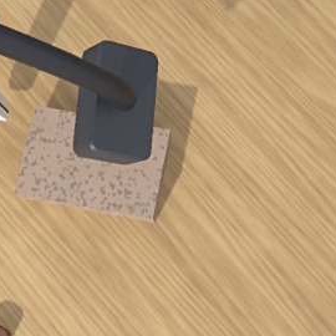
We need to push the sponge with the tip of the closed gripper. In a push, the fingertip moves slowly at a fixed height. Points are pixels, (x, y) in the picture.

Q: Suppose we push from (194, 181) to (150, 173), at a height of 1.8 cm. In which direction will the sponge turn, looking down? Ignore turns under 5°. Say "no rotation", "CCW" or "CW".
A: no rotation

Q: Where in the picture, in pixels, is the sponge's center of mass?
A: (95, 164)
